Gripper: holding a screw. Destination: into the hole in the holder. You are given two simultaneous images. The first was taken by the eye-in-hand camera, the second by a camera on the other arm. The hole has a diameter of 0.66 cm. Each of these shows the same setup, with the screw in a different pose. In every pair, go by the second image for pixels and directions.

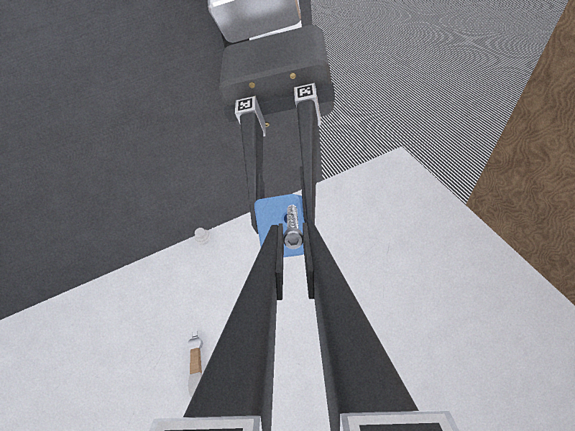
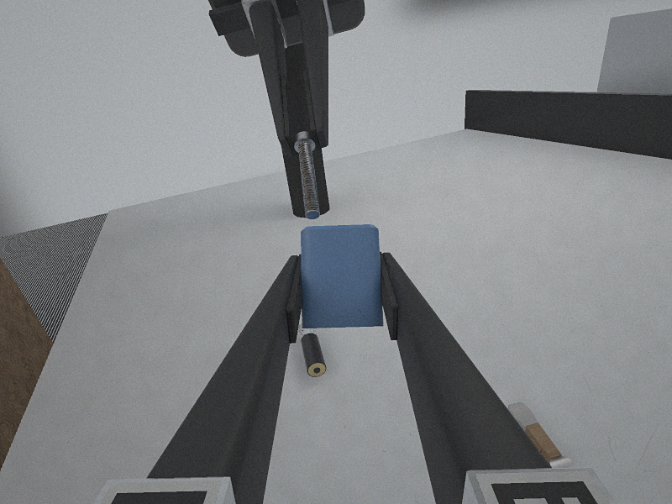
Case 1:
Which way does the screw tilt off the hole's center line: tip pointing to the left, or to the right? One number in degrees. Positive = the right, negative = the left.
5

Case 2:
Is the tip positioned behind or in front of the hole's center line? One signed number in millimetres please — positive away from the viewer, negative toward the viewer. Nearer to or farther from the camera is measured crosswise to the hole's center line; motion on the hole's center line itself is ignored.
-5.2

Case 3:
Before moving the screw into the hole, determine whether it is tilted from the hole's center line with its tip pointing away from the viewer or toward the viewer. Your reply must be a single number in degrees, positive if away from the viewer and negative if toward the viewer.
-20

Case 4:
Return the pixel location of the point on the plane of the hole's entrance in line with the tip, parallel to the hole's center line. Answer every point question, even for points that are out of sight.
[313, 231]

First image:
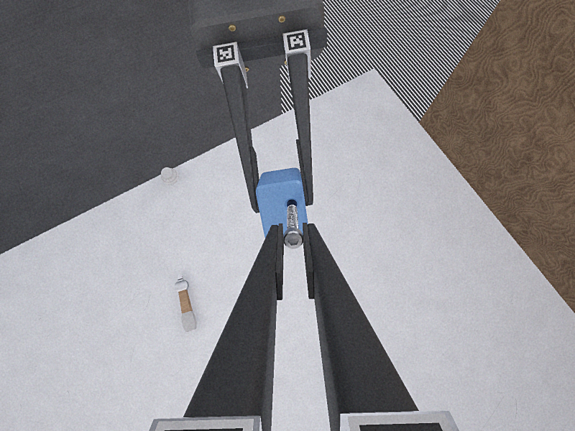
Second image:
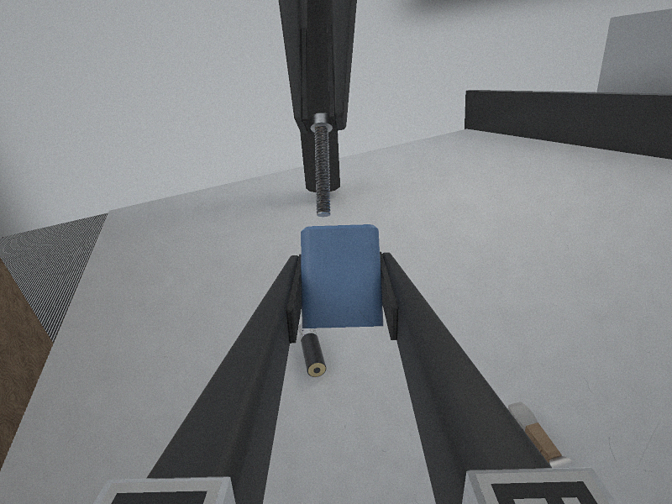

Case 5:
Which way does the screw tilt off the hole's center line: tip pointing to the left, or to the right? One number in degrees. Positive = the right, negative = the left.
0

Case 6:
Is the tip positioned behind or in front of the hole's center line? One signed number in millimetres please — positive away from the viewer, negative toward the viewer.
0.0

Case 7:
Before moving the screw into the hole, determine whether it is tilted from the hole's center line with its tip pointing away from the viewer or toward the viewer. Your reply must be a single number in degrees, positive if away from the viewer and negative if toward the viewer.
0

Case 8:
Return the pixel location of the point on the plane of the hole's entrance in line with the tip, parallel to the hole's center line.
[324, 234]

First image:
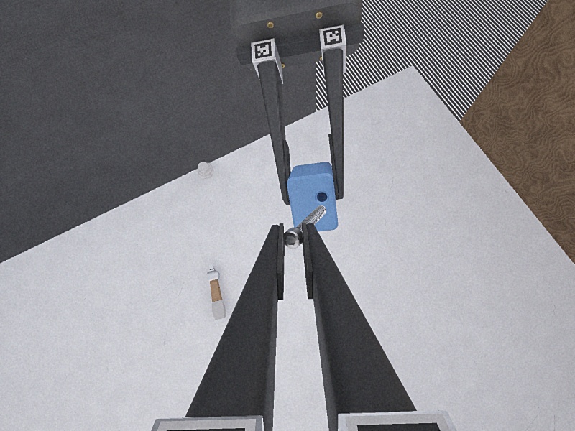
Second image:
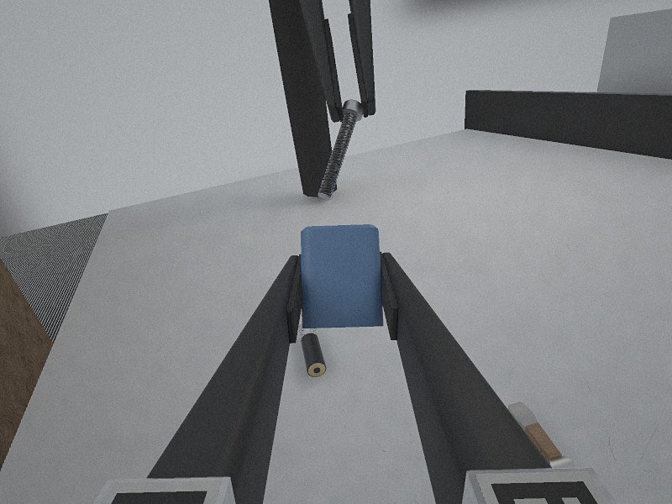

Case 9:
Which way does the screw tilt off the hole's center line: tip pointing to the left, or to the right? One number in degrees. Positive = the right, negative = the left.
-19

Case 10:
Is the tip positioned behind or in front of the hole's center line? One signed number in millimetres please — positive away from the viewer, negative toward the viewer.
2.2

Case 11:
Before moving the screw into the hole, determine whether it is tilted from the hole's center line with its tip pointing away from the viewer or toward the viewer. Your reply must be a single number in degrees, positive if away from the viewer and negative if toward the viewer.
2

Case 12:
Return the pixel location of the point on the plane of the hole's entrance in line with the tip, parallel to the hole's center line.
[325, 235]

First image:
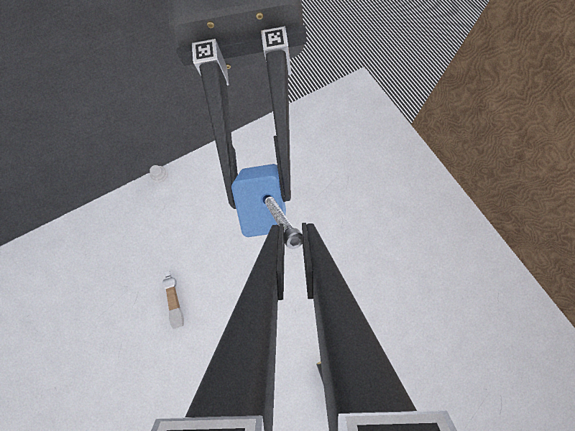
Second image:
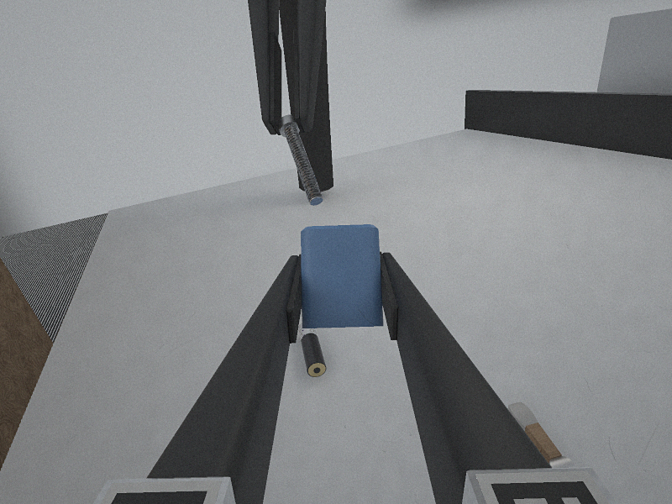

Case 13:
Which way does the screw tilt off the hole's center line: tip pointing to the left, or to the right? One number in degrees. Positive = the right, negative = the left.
17

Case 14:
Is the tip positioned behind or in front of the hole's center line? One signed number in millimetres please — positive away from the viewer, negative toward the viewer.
-3.3

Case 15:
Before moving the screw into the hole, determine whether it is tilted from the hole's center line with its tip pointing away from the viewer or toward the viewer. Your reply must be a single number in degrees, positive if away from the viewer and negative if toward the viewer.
-13

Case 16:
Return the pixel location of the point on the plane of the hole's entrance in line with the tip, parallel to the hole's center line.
[317, 232]

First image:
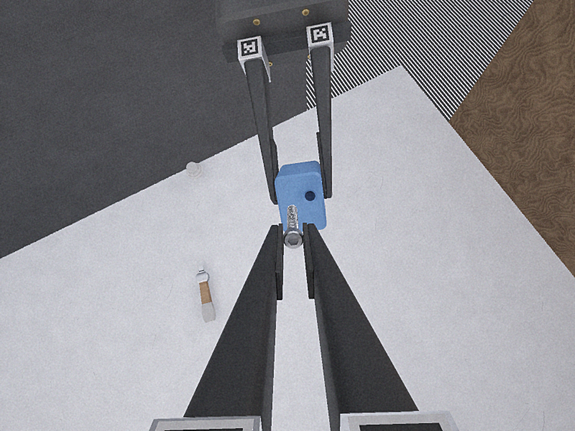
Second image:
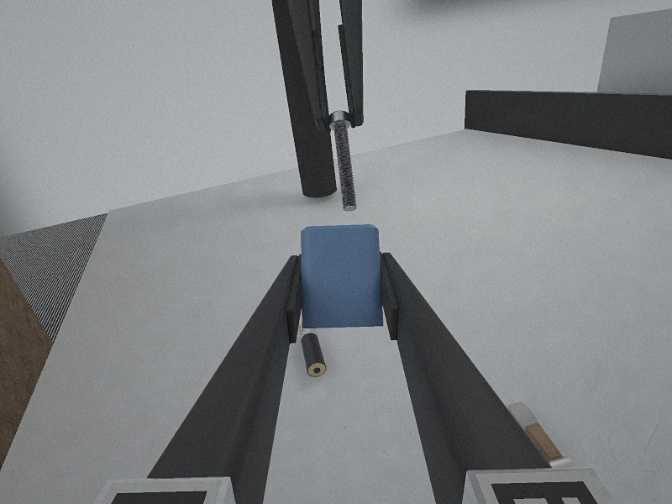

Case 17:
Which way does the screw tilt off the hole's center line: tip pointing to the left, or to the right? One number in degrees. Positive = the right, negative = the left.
4

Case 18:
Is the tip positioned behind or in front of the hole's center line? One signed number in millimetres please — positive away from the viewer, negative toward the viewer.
2.9

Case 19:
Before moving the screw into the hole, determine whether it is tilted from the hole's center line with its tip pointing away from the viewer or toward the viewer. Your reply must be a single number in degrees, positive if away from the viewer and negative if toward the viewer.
-1

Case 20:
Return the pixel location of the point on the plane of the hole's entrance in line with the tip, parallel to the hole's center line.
[351, 235]
